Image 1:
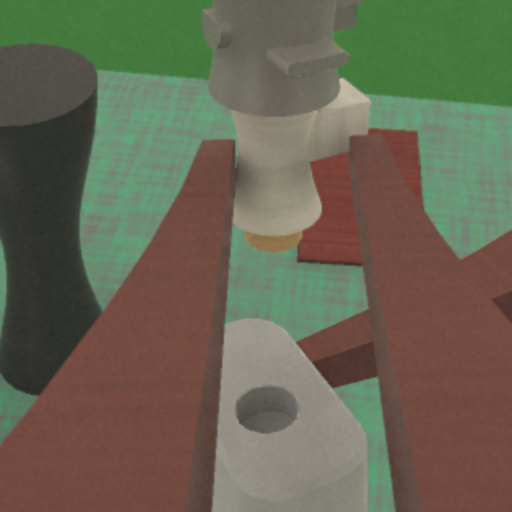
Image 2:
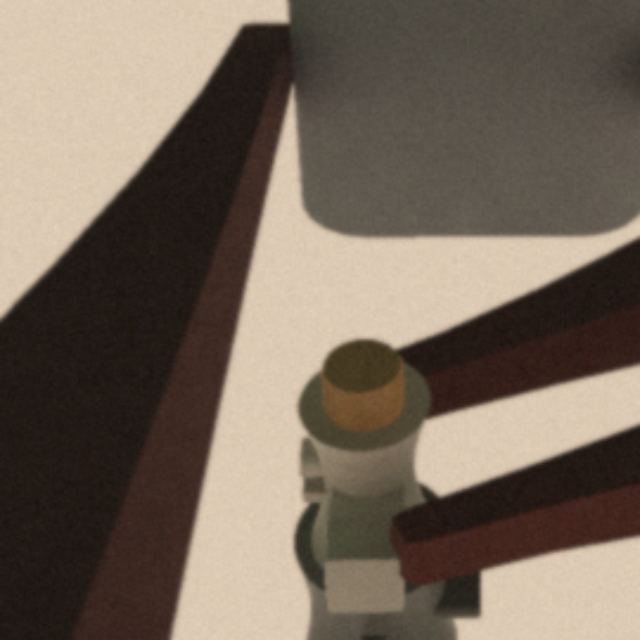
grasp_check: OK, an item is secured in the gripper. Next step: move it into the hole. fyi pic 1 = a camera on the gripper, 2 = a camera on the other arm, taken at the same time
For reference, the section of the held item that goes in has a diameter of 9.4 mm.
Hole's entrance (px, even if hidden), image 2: [497, 178]
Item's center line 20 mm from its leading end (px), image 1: [273, 128]
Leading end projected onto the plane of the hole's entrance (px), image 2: [355, 234]
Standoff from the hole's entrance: 0.0192 m
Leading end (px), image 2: [361, 365]
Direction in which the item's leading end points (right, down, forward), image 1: [-0.02, 0.89, 0.46]

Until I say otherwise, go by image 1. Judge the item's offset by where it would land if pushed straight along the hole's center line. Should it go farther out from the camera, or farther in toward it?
Farther in toward the camera, 18.3 mm.

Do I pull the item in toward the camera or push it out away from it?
Pull it in toward the camera, 18.3 mm.

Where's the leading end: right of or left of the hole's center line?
Right

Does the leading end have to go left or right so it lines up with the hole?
Left
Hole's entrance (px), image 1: [267, 408]
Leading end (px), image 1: [273, 235]
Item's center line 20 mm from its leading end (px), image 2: [370, 491]
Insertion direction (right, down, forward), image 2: [0.00, -0.87, -0.50]
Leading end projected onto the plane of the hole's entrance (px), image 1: [277, 328]
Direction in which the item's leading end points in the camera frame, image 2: [-0.02, -0.88, -0.47]
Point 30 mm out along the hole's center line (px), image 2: [495, 371]
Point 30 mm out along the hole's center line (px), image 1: [258, 249]

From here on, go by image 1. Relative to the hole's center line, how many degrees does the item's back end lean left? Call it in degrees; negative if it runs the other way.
-2

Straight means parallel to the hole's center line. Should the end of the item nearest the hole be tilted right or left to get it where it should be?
right

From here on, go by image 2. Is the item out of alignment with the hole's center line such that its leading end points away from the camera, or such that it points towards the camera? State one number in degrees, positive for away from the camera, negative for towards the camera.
2
